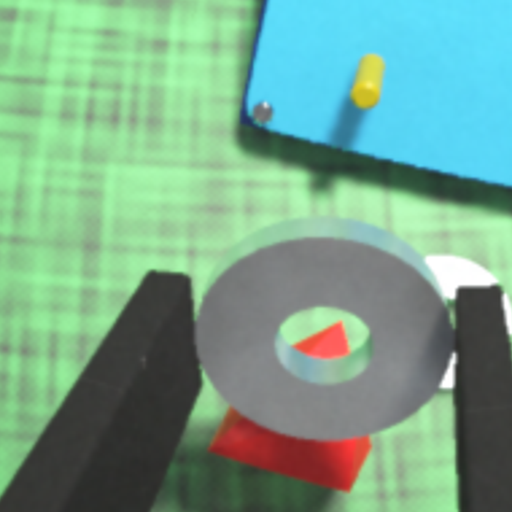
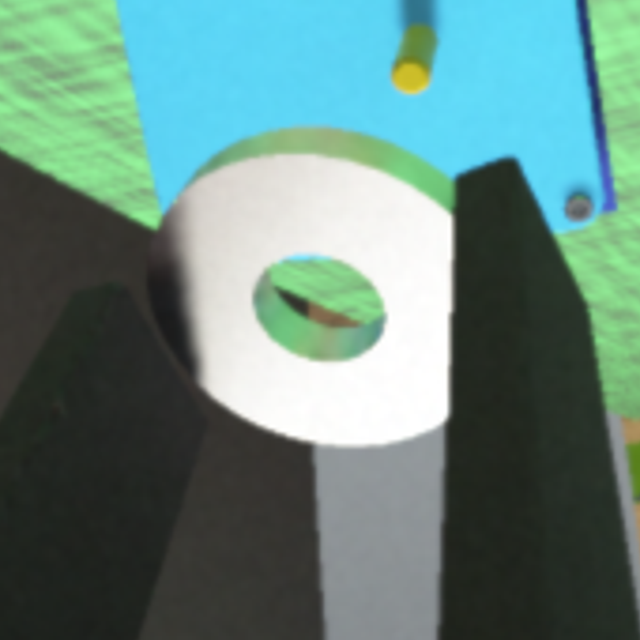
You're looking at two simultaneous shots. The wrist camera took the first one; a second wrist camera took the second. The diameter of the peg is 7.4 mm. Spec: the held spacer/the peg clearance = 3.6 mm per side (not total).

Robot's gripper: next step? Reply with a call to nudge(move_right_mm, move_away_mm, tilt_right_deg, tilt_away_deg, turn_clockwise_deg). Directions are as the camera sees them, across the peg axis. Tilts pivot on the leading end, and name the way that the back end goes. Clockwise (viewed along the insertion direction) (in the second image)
nudge(2.8, 3.9, 3, -6, 0)
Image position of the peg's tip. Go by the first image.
[365, 97]
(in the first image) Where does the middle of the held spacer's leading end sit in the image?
[325, 321]
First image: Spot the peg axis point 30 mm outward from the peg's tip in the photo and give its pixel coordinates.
[355, 146]
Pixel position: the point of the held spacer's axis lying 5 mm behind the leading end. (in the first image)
[324, 338]
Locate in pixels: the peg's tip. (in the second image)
[410, 77]
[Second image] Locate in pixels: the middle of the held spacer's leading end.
[332, 275]
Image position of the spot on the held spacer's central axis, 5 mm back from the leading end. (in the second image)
[323, 299]
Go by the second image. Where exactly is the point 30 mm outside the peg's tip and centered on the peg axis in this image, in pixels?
[395, 135]
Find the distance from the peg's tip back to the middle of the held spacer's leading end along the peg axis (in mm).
88.3 mm
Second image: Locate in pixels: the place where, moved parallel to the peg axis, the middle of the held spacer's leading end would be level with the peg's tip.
[400, 53]
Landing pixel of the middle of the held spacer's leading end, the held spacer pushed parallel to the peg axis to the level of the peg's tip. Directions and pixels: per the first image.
[364, 114]
